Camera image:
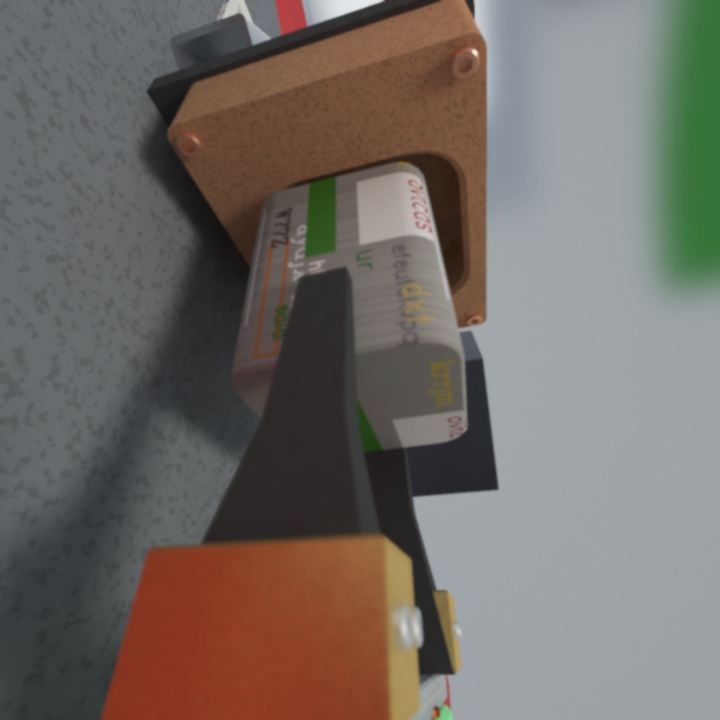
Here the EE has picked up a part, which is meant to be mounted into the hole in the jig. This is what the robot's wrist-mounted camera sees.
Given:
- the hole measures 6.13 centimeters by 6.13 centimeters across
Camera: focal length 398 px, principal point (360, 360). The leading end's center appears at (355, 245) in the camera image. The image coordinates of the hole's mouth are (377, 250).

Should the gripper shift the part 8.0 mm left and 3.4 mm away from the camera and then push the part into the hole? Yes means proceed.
No. That move goes the wrong way. Shift the part 8.0 mm right and 3.4 mm away from the camera. Then slide it straight in.
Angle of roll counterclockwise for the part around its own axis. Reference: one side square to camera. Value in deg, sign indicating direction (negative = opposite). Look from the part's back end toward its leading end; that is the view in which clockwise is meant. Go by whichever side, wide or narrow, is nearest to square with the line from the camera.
12.2
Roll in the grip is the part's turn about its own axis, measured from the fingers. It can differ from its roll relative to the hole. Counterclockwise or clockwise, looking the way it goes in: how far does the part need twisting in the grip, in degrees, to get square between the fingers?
counterclockwise, 2.2 degrees
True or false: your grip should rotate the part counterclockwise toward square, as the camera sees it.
True
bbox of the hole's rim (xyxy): [263, 146, 466, 317]
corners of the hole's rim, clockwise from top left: (263, 196), (458, 146), (466, 292), (325, 317)
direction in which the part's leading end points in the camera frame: [-0.03, -0.82, 0.57]
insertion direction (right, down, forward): [-0.01, -0.82, 0.57]
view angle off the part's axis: 38.9 deg
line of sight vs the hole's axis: 40.1 deg
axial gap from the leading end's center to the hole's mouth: 0.8 mm
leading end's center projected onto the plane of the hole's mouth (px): (355, 243)
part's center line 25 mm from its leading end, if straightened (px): (355, 296)
